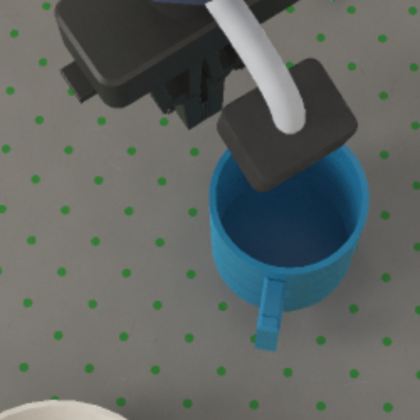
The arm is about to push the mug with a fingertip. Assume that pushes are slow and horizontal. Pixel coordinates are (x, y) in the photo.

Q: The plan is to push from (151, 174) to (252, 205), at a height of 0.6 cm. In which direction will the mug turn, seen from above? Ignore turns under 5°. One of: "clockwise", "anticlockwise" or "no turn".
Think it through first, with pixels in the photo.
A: In the photo, it goes mostly right.
The center of mass is at (283, 234). Projected to the push's height, it's at (281, 249).
The push's line passes above the center of mass.
Pushing right, above the center of mass, turns it clockwise.
Answer: clockwise
